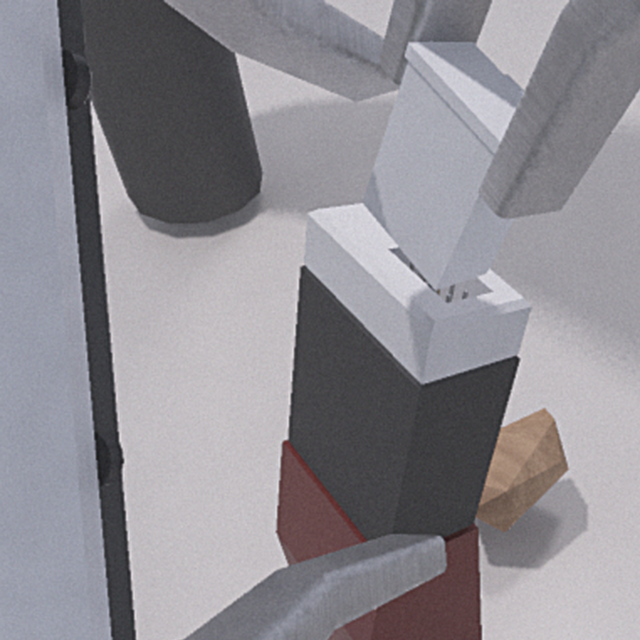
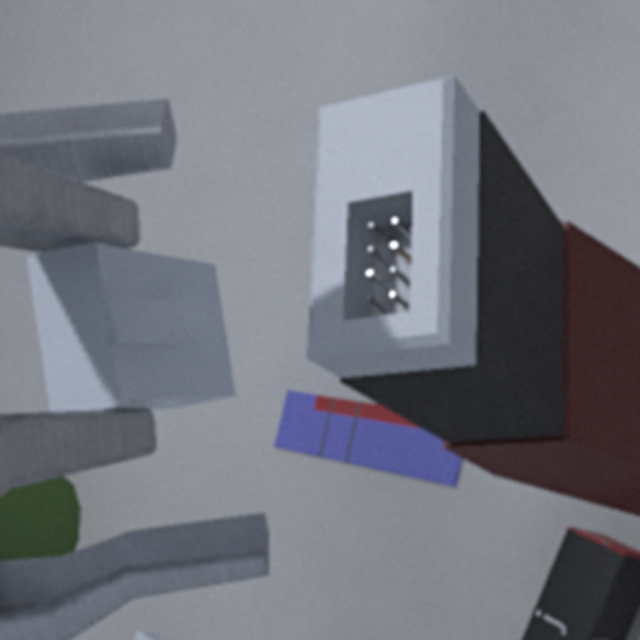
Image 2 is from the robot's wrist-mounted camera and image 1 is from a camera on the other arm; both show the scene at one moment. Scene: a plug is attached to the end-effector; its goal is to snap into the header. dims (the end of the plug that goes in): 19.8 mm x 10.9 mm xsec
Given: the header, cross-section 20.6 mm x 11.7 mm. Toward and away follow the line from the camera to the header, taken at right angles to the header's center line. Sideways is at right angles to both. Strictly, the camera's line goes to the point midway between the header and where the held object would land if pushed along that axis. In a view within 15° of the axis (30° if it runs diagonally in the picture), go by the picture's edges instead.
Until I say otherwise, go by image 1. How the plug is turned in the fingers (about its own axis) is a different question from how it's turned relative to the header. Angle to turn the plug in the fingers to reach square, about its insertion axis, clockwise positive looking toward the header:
+5.6°
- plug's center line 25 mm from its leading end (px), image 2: [89, 330]

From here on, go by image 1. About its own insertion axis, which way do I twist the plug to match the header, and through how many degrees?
Clockwise, through 5.6 degrees.

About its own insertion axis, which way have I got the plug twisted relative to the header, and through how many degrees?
Counterclockwise, through 5.6 degrees.
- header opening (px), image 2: [377, 255]
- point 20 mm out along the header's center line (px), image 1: [458, 178]
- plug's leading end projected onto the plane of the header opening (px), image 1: [406, 341]
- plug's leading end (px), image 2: [196, 337]
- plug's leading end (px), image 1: [424, 240]
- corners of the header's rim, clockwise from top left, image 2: [347, 202], [413, 190], [409, 312], [342, 320]
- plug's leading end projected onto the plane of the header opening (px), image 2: [264, 372]

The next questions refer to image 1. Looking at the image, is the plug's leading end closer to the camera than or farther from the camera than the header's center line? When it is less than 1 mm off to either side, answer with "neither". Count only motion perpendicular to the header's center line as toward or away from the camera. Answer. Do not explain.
closer

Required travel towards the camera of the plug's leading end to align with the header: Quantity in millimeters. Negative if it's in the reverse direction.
-26.5
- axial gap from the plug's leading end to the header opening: 20.3 mm

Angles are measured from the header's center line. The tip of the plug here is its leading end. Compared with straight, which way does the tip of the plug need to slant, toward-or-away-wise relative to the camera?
Toward the camera

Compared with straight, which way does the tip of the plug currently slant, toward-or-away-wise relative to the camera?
Away from the camera
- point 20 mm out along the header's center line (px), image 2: [320, 206]

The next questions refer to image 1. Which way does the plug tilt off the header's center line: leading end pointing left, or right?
left

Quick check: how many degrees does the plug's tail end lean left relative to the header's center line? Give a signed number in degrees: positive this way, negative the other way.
-9.9
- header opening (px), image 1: [440, 270]

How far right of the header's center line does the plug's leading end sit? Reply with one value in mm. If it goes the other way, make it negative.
-3.8

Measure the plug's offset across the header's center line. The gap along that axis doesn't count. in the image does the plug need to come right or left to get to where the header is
right

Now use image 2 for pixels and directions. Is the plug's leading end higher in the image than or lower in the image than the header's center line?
lower

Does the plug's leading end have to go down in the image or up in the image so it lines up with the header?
up
